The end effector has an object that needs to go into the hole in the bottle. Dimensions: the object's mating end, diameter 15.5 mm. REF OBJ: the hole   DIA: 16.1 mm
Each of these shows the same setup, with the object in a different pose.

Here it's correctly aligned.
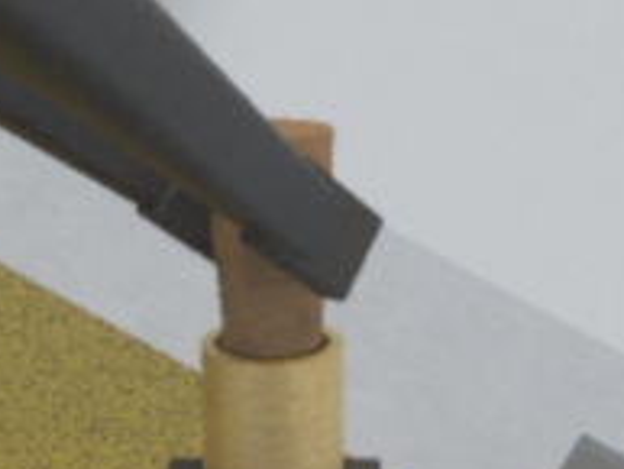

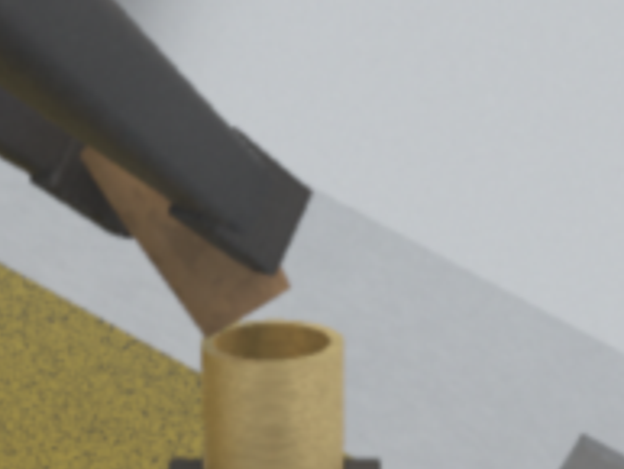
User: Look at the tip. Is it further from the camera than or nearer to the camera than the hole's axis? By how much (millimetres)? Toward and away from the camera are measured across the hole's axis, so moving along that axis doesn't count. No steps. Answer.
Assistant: 3 mm nearer
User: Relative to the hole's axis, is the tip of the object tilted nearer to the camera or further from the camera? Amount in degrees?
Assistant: 14° nearer
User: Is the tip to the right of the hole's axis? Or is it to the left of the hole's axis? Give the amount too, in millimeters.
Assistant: 3 mm left
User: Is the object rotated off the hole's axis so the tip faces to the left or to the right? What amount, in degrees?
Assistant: 30° right
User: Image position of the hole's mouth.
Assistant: (272,340)
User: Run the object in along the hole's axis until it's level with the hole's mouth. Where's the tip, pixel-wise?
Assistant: (249,347)

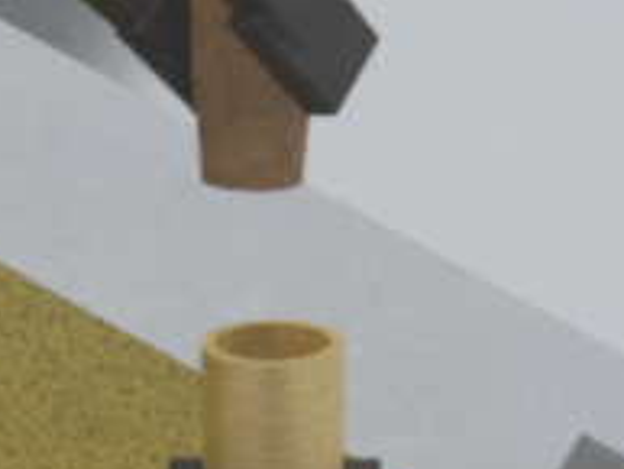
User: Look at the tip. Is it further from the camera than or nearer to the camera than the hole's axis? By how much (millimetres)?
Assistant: 1 mm further
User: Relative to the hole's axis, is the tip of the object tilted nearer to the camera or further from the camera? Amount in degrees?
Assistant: 1° further
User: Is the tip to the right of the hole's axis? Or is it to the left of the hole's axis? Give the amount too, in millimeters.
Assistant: 2 mm left
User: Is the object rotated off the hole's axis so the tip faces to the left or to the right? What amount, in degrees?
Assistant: 2° left
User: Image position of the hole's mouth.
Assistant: (272,340)
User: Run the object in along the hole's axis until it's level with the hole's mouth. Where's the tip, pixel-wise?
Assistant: (254,338)

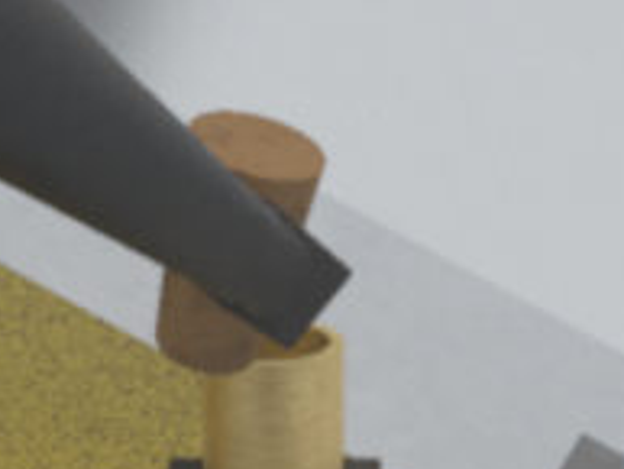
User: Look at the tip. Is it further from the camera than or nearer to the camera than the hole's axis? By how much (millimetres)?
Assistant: 9 mm nearer
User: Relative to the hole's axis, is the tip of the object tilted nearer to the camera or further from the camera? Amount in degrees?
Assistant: 16° further
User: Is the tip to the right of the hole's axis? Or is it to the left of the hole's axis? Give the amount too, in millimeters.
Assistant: 9 mm left
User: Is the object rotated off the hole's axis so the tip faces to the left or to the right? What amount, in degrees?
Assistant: 14° left
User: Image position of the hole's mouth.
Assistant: (272,340)
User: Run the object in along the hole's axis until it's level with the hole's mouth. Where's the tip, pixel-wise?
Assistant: (206,363)

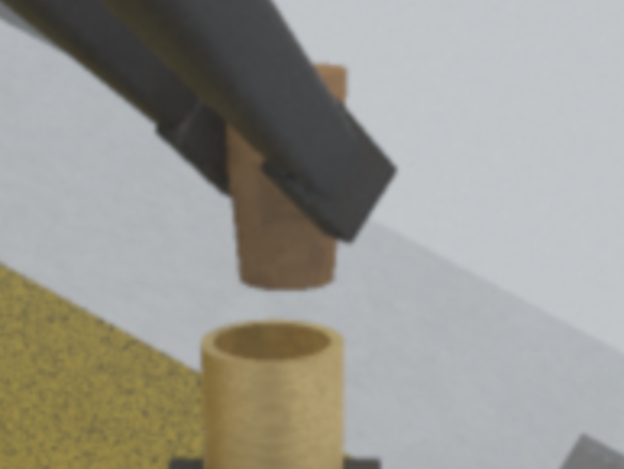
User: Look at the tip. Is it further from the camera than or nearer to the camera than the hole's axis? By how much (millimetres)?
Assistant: 7 mm further
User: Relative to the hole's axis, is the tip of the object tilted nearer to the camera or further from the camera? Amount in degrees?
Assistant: 0°
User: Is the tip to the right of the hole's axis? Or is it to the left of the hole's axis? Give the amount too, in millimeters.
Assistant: 2 mm right
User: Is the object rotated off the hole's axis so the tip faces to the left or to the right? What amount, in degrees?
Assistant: 0°
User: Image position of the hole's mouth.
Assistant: (272,340)
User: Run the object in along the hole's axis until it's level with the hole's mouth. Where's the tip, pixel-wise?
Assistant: (287,324)

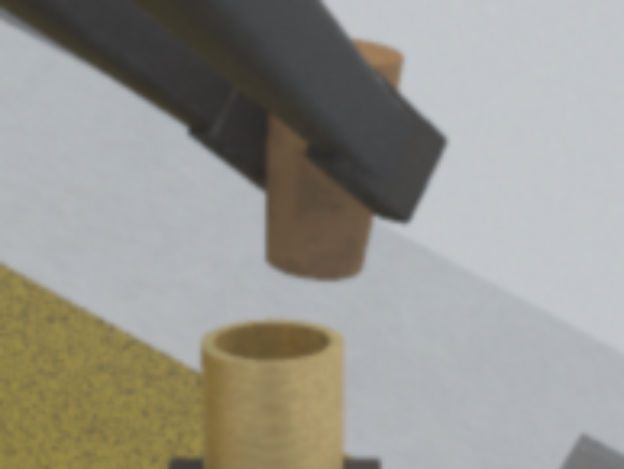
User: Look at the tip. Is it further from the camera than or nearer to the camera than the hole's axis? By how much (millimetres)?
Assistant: 2 mm further
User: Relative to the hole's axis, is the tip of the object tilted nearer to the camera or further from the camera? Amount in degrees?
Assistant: 6° further
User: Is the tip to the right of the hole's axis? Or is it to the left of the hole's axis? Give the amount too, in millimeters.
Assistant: 6 mm right
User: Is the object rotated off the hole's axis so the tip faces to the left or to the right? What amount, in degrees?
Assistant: 6° left
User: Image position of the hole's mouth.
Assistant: (272,340)
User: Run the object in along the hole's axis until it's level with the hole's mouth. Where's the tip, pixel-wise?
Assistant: (313,335)

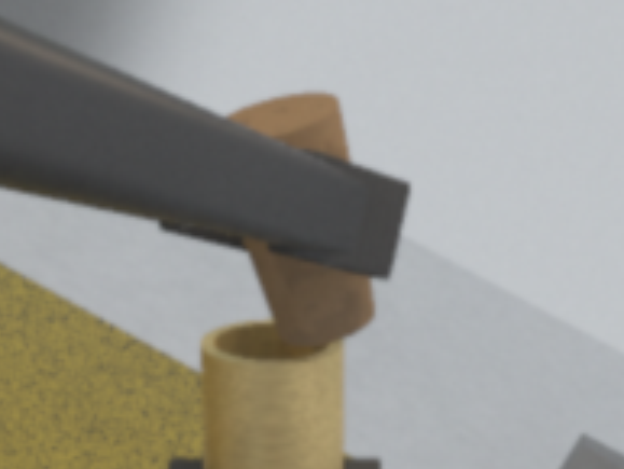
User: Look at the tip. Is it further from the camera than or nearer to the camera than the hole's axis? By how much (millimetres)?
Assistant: 3 mm nearer
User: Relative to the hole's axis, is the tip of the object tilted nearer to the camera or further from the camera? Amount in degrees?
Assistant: 8° further
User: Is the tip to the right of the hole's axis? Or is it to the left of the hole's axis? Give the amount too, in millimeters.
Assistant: 7 mm right
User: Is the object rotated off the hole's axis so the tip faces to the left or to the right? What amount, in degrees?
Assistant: 13° right
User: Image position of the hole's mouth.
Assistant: (272,340)
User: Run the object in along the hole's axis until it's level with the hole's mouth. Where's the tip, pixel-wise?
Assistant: (326,346)

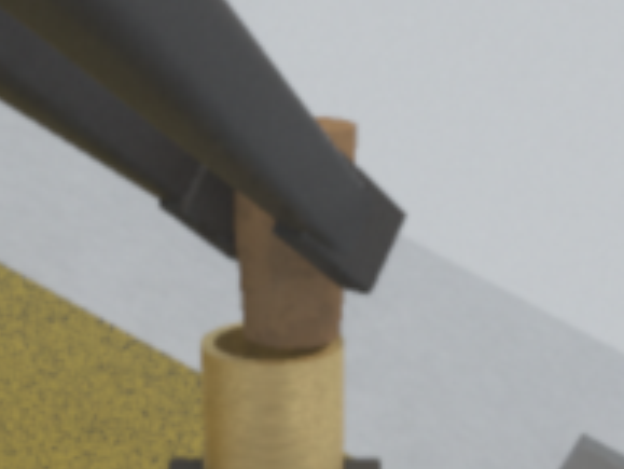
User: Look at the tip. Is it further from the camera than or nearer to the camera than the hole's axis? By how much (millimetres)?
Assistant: 2 mm further
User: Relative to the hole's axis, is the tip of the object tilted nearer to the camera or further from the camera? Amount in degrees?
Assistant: 1° nearer
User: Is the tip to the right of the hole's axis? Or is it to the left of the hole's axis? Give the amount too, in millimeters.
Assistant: 3 mm right
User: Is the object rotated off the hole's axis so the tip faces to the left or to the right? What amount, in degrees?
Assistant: 1° left
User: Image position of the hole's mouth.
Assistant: (272,340)
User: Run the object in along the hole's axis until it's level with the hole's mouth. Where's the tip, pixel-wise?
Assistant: (291,335)
